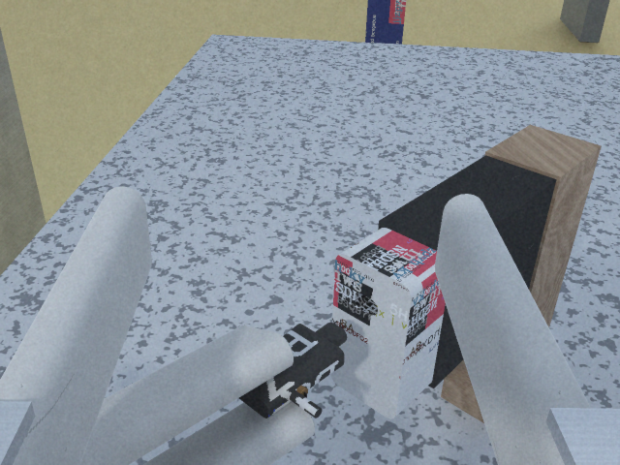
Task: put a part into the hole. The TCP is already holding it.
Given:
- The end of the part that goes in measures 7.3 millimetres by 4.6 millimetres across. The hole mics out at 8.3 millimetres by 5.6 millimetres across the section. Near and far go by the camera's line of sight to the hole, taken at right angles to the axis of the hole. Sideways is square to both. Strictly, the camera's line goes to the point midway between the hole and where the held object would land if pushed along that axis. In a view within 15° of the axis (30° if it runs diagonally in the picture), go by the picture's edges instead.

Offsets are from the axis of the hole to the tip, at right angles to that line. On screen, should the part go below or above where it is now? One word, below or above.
above
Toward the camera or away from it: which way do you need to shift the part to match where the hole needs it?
Away
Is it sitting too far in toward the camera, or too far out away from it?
Too far in toward the camera
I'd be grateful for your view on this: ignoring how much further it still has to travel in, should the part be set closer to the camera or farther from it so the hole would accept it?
farther
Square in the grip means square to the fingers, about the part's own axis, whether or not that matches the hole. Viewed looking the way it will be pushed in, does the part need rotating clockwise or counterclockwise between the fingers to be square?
counterclockwise
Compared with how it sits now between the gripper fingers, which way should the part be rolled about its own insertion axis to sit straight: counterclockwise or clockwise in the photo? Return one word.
counterclockwise
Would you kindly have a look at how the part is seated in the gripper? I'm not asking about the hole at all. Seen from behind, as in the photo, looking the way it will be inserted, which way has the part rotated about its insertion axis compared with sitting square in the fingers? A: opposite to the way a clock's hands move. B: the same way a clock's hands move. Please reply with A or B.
B
